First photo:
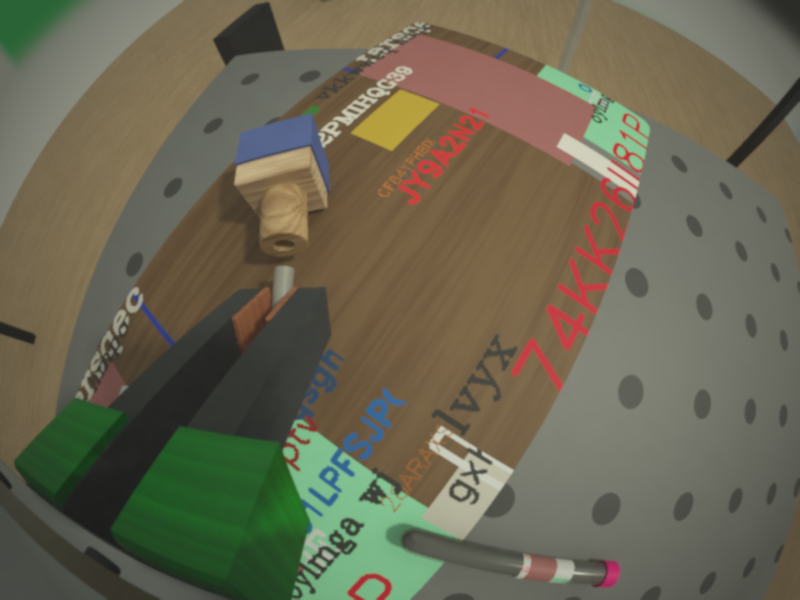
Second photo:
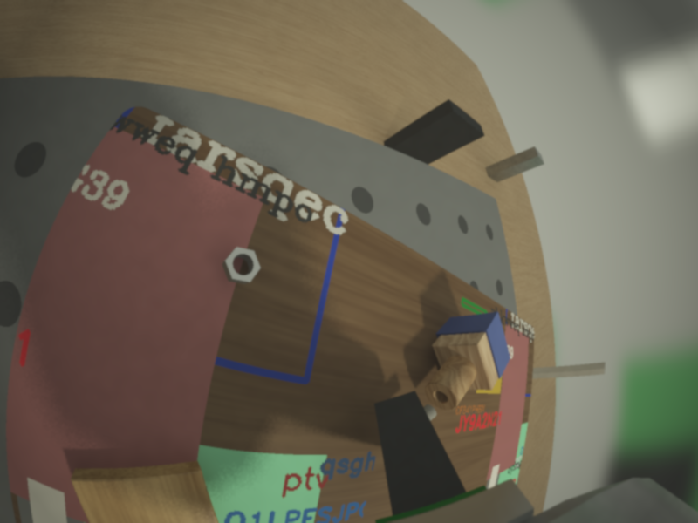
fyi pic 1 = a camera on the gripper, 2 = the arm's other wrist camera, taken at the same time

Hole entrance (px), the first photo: [283, 245]
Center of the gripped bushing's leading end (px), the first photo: [284, 268]
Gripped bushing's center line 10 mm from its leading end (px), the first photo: [282, 292]
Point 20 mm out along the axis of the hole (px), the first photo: [284, 288]
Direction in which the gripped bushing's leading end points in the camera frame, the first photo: [0.00, -0.98, 0.21]
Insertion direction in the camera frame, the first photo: [-0.15, -0.94, 0.31]
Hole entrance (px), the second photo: [440, 397]
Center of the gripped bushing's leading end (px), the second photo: [430, 410]
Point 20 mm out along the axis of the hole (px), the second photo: [421, 421]
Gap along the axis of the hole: 11.2 mm
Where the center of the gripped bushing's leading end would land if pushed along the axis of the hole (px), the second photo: [440, 397]
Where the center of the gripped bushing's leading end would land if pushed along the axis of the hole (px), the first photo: [284, 245]
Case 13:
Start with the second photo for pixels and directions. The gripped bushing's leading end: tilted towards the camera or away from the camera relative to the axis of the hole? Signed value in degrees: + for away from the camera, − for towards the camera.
3
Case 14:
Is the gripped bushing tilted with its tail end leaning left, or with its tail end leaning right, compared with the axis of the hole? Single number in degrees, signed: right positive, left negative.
-10
